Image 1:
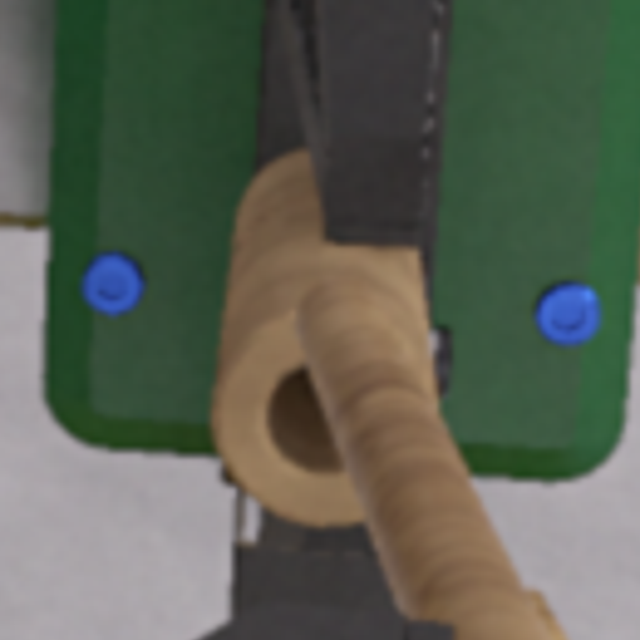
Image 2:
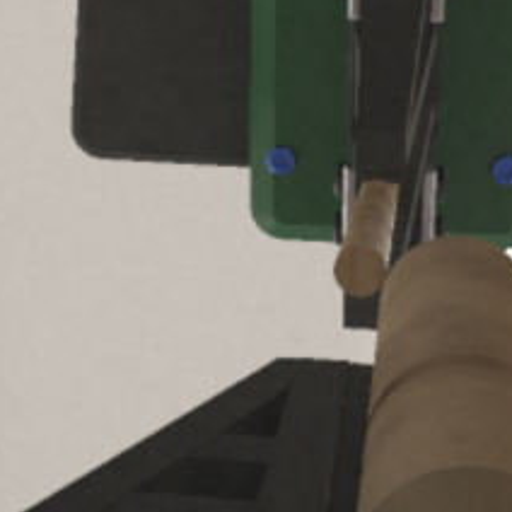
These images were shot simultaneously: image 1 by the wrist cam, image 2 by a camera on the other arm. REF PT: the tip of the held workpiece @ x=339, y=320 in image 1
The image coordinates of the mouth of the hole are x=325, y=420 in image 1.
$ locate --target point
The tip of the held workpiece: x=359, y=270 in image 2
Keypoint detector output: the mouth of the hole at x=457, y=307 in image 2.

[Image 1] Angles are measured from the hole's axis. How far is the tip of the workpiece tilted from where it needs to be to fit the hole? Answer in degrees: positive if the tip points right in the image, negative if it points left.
-7°
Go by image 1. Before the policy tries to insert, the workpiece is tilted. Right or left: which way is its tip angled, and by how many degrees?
Left, 7 degrees
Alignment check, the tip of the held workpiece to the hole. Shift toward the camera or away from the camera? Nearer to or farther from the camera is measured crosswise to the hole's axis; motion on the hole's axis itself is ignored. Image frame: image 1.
Away
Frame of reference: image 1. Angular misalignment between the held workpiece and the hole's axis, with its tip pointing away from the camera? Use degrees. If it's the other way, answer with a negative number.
-1
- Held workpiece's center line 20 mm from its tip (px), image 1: x=401, y=462
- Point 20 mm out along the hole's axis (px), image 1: x=324, y=563
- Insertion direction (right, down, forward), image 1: [0.13, -0.19, 0.97]
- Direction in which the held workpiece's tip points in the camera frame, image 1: [0.01, -0.20, 0.98]
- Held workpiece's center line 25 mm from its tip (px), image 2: x=371, y=222
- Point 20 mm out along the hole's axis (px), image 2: x=452, y=232
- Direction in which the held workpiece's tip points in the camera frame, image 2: [-0.17, 0.09, -0.98]
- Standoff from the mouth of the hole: 8 mm
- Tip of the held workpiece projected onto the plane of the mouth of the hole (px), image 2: x=354, y=304
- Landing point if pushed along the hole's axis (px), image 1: x=338, y=275
